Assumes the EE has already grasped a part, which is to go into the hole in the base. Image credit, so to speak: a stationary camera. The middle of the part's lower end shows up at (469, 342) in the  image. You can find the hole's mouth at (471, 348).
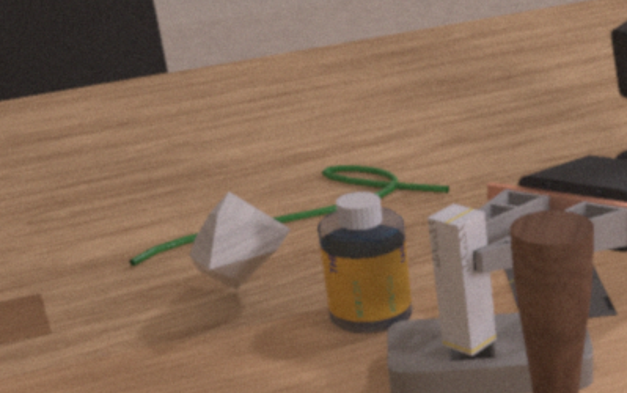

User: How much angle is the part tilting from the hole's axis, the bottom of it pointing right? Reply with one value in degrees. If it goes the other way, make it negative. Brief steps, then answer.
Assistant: Bottom at (469, 342)
50 mm back along its center line: (460, 252)
If it were straight, that would be at (463, 252)
The difference has a component of 3.5 px left
At about 2.07 px/mm, that's 3.5 / 2.07 = 1.7 mm
Its upper end leans asin(1.7 / 50) = 2° that way, so its bottom points right
=> 2
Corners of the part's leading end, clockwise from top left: (442, 345), (467, 330), (496, 339), (471, 355)
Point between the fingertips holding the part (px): (457, 257)
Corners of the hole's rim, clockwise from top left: (450, 339), (490, 337), (493, 356), (451, 359)
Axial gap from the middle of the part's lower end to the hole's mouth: 4.3 mm
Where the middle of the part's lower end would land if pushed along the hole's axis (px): (470, 349)
